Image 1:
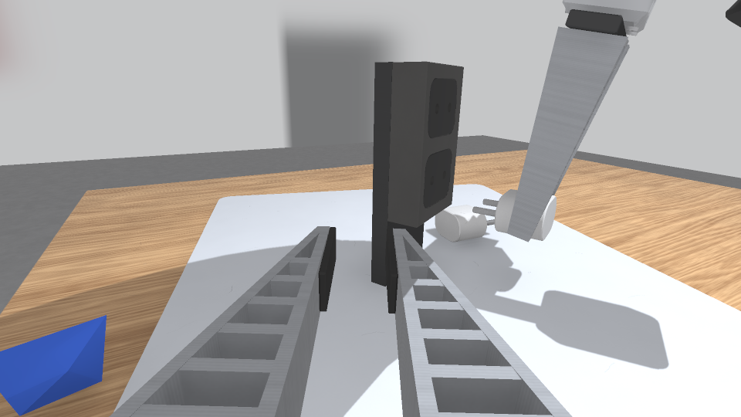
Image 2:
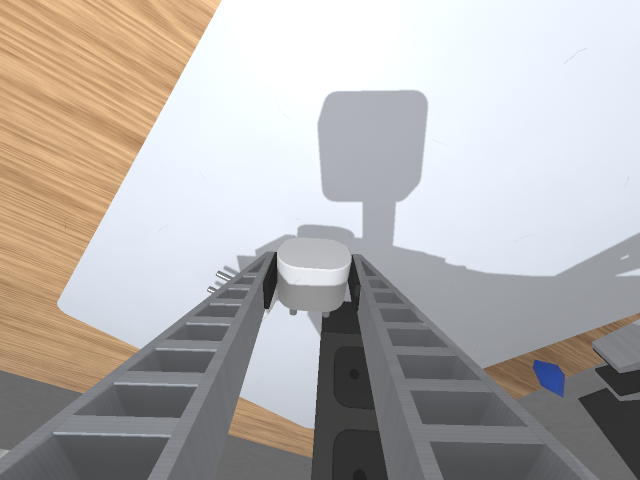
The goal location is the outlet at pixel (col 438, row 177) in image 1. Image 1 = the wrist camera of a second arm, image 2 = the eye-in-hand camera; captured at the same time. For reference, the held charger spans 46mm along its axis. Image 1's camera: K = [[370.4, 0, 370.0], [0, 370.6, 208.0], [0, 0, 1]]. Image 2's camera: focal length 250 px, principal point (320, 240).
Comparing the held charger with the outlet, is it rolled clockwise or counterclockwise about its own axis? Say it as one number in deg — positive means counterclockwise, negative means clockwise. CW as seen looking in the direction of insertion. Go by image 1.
3
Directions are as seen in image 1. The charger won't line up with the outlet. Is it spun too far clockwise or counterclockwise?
It's spun 3° too far counterclockwise.
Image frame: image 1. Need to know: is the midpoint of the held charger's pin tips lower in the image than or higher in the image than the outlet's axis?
lower
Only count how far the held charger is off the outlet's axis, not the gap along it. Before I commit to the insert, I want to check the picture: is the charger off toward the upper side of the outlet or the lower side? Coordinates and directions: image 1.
It's off toward the lower side in the picture.
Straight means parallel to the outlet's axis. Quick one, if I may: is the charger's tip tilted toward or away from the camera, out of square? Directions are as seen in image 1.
Away
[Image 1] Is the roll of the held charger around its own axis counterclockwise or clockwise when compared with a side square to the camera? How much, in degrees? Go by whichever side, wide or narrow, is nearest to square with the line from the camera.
counterclockwise, 20 deg
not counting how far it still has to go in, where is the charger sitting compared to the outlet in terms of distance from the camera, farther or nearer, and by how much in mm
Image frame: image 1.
farther, 41.3 mm
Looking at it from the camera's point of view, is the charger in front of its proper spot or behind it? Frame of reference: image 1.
behind
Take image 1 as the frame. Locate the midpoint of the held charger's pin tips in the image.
(478, 205)
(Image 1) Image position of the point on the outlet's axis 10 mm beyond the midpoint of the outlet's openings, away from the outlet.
(453, 180)
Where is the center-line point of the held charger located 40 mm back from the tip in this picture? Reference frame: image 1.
(539, 216)
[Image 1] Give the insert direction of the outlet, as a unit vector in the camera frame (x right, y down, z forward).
[-0.84, -0.18, 0.51]
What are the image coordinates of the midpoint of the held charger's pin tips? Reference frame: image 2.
(309, 314)
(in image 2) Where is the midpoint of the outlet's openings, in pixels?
(372, 375)
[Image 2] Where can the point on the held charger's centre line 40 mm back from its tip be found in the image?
(313, 261)
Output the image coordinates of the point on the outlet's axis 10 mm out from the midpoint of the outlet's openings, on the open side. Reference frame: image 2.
(374, 364)
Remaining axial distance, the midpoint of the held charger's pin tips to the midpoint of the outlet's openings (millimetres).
16.6 mm
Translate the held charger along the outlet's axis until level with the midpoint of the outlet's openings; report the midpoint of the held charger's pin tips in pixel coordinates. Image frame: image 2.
(309, 331)
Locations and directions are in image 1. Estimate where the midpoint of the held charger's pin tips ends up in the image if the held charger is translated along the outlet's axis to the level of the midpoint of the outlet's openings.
(455, 201)
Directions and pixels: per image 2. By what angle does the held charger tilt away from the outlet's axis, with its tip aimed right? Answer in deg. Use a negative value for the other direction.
-4
